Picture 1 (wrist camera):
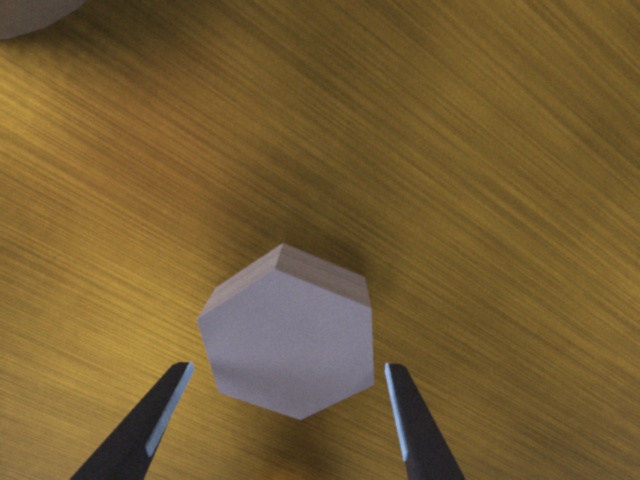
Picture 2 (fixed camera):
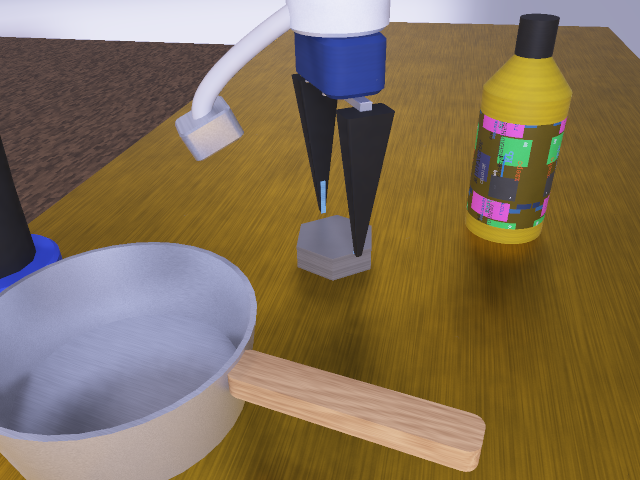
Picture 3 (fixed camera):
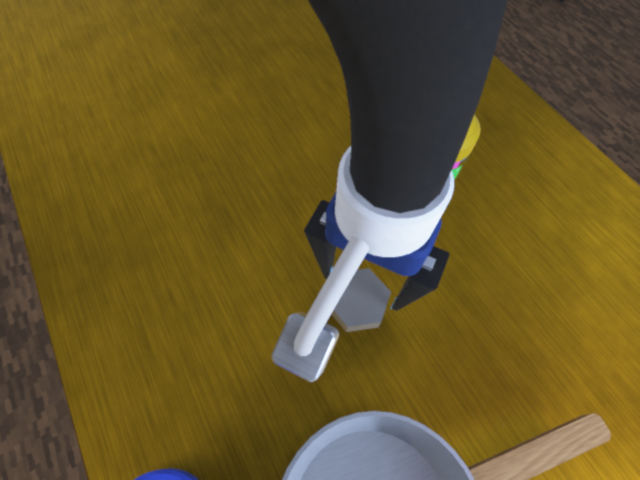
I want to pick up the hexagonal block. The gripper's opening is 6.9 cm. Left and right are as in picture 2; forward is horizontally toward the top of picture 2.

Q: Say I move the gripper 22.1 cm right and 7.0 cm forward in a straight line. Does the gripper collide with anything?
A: Yes.
